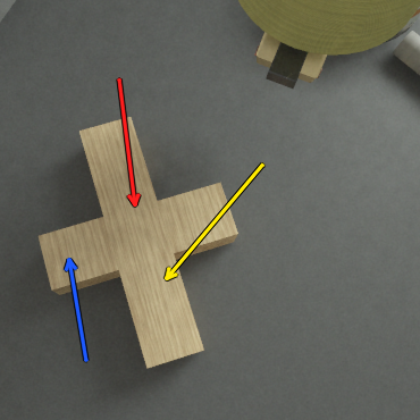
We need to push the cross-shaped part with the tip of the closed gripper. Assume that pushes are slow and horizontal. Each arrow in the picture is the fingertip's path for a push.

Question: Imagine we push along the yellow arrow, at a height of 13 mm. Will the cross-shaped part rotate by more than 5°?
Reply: Yes
